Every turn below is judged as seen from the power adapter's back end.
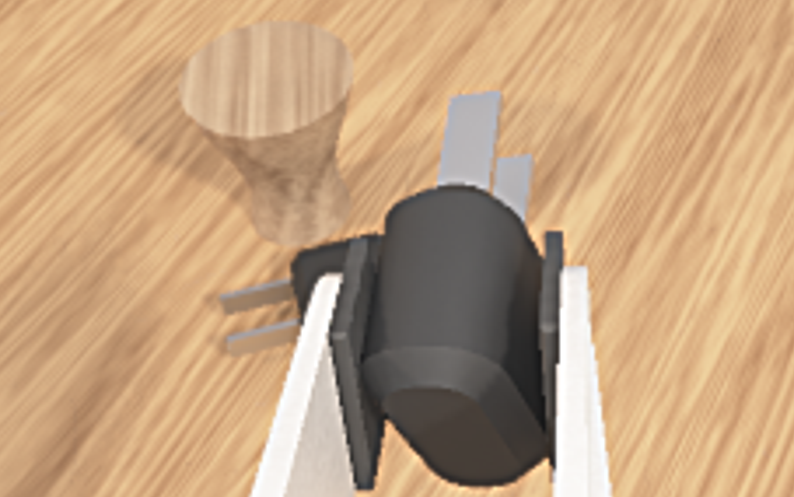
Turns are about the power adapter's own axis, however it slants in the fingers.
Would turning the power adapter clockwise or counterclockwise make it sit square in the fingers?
clockwise
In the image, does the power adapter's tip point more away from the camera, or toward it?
away
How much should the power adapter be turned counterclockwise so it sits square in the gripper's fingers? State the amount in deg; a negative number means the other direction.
-13
